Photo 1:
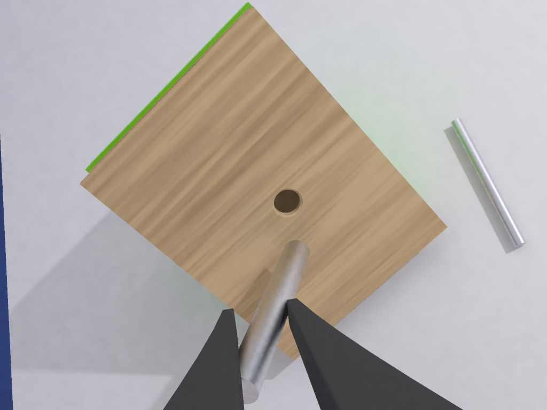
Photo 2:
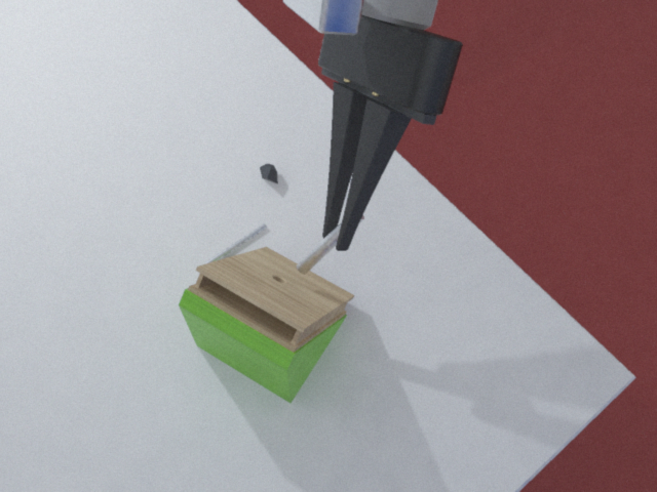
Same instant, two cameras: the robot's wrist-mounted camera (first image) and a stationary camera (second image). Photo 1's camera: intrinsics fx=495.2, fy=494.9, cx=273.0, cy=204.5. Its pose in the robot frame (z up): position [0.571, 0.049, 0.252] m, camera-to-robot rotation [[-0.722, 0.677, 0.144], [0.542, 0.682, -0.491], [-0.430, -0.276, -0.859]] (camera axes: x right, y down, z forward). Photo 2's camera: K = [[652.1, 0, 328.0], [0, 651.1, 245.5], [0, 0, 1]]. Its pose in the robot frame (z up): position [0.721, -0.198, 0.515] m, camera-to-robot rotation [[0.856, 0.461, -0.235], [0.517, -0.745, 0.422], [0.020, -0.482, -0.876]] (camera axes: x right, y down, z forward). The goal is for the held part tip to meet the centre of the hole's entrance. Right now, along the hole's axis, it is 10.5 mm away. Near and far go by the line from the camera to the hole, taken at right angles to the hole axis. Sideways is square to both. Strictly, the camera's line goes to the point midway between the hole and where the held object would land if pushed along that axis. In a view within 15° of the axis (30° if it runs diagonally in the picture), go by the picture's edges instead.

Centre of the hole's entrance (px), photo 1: (287, 203)
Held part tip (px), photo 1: (297, 251)
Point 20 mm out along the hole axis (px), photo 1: (297, 223)
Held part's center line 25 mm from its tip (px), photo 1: (279, 294)
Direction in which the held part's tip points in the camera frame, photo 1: [0.26, -0.46, 0.85]
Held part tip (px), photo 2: (301, 269)
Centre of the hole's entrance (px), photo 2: (279, 279)
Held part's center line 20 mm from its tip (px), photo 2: (318, 252)
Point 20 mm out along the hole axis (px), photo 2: (290, 254)
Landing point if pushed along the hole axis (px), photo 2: (295, 281)
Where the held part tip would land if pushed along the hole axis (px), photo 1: (292, 239)
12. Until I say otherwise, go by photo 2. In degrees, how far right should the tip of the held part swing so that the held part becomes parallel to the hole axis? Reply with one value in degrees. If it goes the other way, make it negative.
19
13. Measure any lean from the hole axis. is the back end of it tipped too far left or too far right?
right
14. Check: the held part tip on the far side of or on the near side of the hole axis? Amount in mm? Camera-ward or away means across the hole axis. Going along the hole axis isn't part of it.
Far side, 9.0 mm
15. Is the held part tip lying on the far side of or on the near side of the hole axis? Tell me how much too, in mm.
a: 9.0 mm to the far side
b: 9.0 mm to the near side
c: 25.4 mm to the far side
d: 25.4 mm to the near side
a
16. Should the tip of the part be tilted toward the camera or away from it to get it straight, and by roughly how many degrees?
Toward the camera, 16°
